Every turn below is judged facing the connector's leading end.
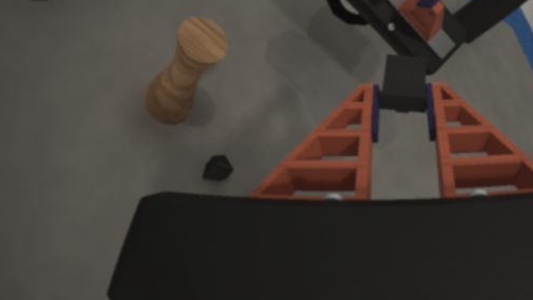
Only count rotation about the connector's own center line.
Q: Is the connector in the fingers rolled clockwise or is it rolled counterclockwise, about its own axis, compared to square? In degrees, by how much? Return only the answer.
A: counterclockwise, 5.9 deg
